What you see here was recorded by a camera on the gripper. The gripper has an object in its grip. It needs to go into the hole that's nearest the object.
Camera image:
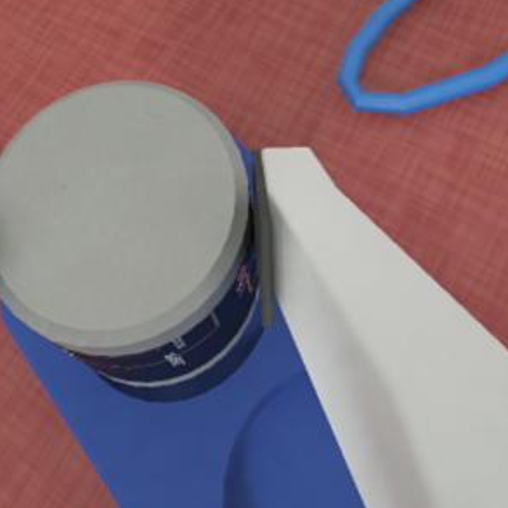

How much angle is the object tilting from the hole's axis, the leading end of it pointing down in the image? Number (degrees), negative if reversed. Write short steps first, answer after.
Leading end at (158, 272)
30 mm back along its center line: (131, 229)
If it were straight, that would be at (104, 233)
The difference has a component of 2.9 px up in the image
At about 5.7 px/mm, that's 2.9 / 5.7 = 0.5 mm
Its tail end leans asin(0.5 / 30) = 1° that way, so its leading end points down in the image
Answer: 1

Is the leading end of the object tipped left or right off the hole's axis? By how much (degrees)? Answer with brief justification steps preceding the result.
Leading end at (158, 272)
30 mm back along its center line: (131, 229)
If it were straight, that would be at (104, 233)
The difference has a component of 25.6 px right
At about 5.33 px/mm, that's 25.6 / 5.33 = 4.8 mm
Its tail end leans asin(4.8 / 30) = 9° that way, so its leading end points left
Answer: Left, 9°

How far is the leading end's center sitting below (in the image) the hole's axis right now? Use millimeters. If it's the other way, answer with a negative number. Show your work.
Leading end at (158, 272), hole at (169, 283)
Gap along the axis ≈ 7.3 mm
Pushed straight in, it lands at (168, 280)
Its miss has a component of 3.4 px up in the image
Scale that way ≈ 4.8 px/mm
Offset = 3.4 / 4.8 = 0.7 mm
Answer: -0.7
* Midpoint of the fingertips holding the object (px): (131, 196)
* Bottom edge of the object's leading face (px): (152, 376)
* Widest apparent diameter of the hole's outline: 227 px
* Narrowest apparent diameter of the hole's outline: 199 px
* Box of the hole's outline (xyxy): [70, 180, 273, 402]
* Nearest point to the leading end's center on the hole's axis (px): (159, 275)
